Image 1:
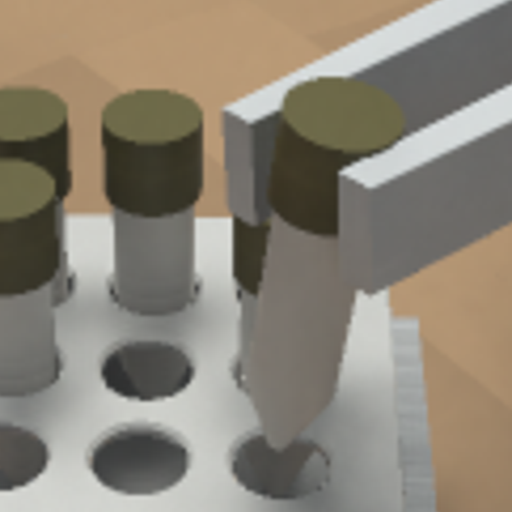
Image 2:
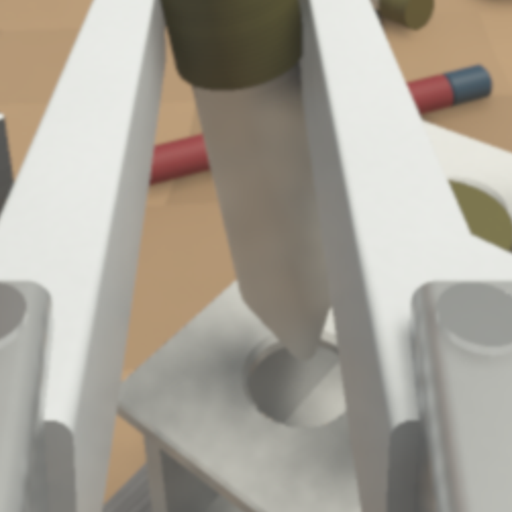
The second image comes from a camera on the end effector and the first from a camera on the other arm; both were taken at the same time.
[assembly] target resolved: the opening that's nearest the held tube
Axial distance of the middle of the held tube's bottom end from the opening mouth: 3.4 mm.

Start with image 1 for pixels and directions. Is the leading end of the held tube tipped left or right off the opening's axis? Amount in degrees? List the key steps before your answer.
Leading end at (278, 441)
50 mm back along its center line: (336, 149)
If it were straight, that would be at (290, 132)
The difference has a component of 45.8 px right
At about 8.28 px/mm, that's 45.8 / 8.28 = 5.5 mm
Its back end leans asin(5.5 / 50) = 6° that way, so its leading end points left
Answer: Left, 6 degrees
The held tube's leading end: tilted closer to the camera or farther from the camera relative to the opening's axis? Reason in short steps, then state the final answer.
If it were straight, the held tube would be seen about 48° from end-on
It's seen about 45° from end-on
Its back end leans 48 - 45 = 3° closer to the camera, so its leading end points farther from the camera
Answer: Farther
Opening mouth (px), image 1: (281, 460)
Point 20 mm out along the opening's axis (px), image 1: (285, 348)
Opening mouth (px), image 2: (302, 374)
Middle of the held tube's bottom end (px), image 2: (304, 350)
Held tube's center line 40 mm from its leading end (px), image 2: (244, 71)
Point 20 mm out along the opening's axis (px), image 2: (293, 237)
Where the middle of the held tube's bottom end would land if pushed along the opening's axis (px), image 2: (305, 372)
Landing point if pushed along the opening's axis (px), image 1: (277, 459)
